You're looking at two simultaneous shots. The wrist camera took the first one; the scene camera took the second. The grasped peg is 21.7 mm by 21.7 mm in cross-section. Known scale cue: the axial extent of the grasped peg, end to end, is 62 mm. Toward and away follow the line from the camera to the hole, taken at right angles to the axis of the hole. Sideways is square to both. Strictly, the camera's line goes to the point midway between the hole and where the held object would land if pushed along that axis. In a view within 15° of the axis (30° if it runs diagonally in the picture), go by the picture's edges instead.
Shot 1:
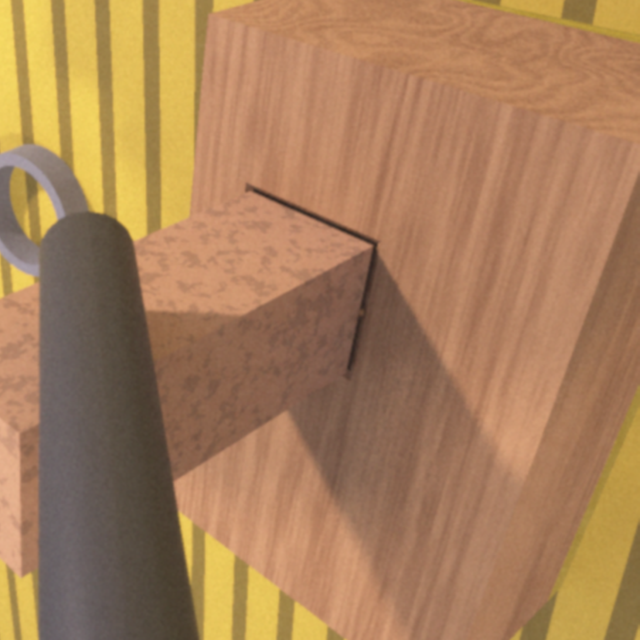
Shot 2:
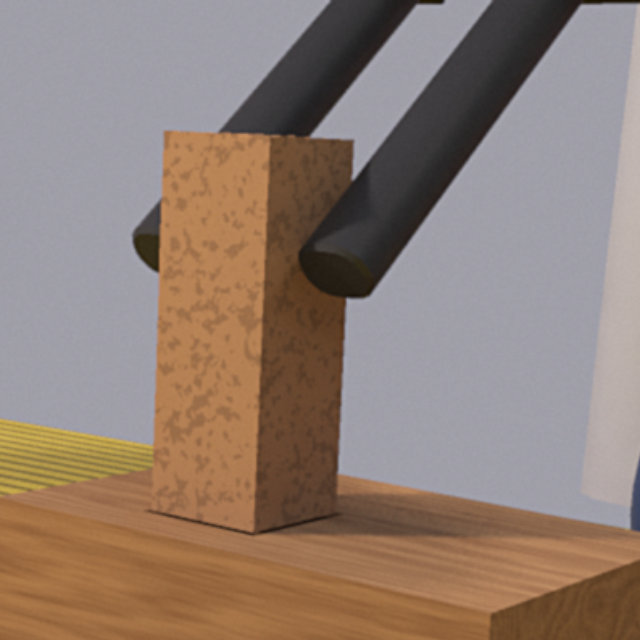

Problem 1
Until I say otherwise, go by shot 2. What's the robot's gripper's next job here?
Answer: It's lined up and straight, so push it straight in.
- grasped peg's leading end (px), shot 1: (297, 281)
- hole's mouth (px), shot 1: (298, 280)
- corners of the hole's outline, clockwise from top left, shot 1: (249, 189), (374, 245), (347, 373), (234, 310)
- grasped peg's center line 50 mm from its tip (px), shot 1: (40, 416)
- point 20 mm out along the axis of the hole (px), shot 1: (207, 328)
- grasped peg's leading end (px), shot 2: (244, 511)
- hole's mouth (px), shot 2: (244, 512)
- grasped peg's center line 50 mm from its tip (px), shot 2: (256, 209)
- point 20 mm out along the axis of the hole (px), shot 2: (249, 393)
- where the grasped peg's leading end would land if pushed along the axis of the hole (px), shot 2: (244, 512)
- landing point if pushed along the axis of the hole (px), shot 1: (298, 280)
